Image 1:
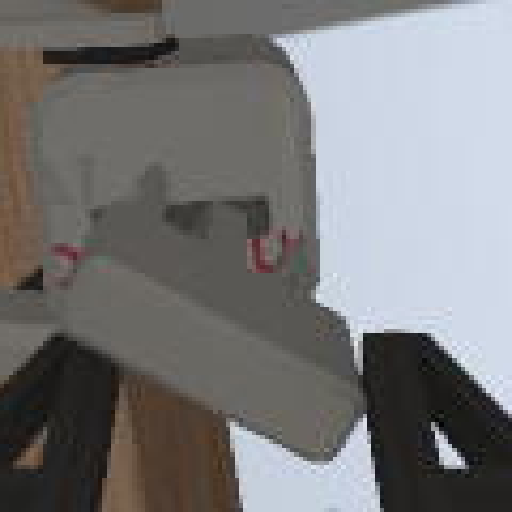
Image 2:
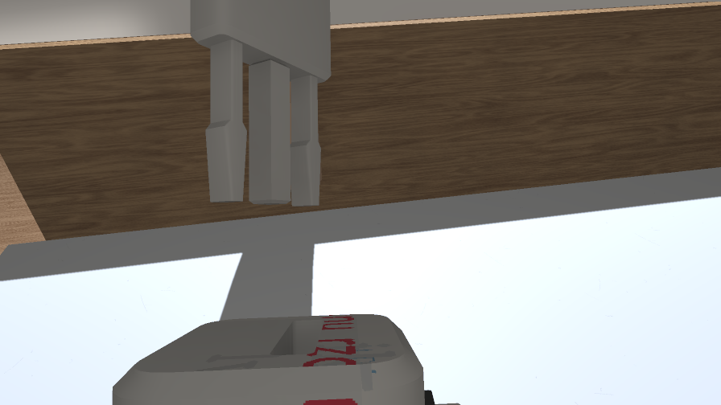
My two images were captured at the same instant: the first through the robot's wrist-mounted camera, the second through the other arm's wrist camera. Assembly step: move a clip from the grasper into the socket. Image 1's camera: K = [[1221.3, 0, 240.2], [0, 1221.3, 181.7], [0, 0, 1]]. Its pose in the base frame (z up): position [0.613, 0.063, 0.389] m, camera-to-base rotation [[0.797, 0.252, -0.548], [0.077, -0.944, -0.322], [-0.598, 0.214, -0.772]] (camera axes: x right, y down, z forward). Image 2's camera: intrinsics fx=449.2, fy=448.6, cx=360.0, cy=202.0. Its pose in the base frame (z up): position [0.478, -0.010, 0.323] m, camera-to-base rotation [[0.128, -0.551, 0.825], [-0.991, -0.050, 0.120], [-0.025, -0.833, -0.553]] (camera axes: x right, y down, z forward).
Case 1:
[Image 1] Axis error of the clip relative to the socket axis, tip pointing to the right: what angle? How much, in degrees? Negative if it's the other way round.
1.4
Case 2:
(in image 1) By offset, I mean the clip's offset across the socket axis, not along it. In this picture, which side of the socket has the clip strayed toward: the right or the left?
It has strayed toward the right.
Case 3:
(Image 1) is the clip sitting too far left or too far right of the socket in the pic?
too far right
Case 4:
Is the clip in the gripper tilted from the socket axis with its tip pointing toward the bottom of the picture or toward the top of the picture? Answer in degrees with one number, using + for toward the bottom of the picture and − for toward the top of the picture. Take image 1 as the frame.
-1.1
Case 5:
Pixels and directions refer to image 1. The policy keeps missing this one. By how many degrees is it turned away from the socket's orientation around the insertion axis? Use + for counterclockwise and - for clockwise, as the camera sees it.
-32.9°
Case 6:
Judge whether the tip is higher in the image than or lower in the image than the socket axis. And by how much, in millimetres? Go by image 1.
5 mm higher
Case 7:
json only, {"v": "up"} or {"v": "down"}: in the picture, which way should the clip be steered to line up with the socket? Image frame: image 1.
{"v": "down"}
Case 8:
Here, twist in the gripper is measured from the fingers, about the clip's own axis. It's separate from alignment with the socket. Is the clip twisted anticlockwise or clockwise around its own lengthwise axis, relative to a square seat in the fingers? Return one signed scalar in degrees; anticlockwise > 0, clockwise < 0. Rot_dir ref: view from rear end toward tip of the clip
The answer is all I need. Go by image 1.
-29.2
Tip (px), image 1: (220, 221)
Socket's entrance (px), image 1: (181, 222)
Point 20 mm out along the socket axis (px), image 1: (177, 268)
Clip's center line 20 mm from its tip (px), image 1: (216, 279)
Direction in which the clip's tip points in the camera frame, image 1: [0.00, -0.25, 0.97]
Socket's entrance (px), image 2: (301, 334)
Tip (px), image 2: (270, 203)
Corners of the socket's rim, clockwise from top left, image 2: (293, 320), (324, 319), (314, 353), (268, 355)
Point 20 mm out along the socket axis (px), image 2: (298, 197)
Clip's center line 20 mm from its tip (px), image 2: (269, 81)
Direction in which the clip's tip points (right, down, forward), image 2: [0.02, 1.00, -0.06]
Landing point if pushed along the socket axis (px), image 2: (272, 328)
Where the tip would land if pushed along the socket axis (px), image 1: (218, 181)
